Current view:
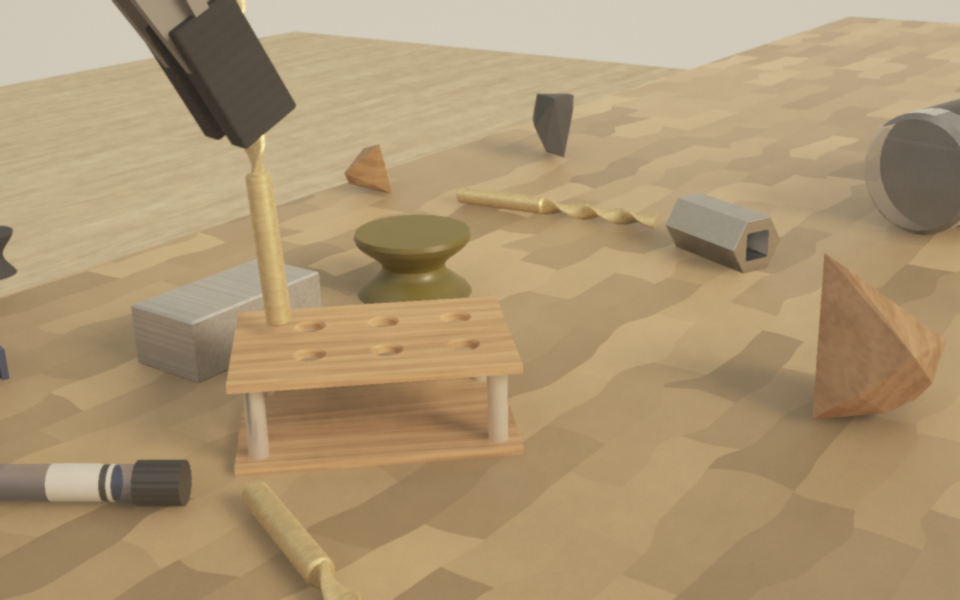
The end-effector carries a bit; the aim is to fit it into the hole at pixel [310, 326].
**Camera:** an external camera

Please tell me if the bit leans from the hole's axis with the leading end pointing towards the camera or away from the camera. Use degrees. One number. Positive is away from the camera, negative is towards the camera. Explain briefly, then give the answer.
Leading end at (279, 323)
30 mm back along its center line: (262, 207)
If it were straight, that would be at (269, 209)
The difference has a component of 3.2 px away from the camera
At about 1.12 px/mm, that's 3.2 / 1.12 = 2.9 mm
Its rear end leans asin(2.9 / 30) = 6° that way, so its leading end points towards the camera
Final answer: -6

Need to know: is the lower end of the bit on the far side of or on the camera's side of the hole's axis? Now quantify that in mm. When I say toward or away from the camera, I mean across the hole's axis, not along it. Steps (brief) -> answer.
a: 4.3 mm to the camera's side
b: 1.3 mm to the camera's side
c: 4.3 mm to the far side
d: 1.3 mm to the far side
Leading end at (279, 323), hole at (310, 326)
Gap along the axis ≈ 3.0 mm
Pushed straight in, it lands at (280, 334)
Its miss has a component of 6.2 px towards the camera
Scale that way ≈ 1.44 px/mm
Offset = 6.2 / 1.44 = 4.3 mm
Final answer: a

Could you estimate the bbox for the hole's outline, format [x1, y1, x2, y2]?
[296, 321, 323, 331]

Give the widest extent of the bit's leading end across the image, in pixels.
21 px

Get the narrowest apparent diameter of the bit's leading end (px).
5 px

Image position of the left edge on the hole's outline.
(296, 327)

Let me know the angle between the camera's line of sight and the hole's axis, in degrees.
69°

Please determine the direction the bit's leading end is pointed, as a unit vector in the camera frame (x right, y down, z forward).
[0.09, 0.96, 0.27]

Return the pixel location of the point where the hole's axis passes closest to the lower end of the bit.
(309, 315)
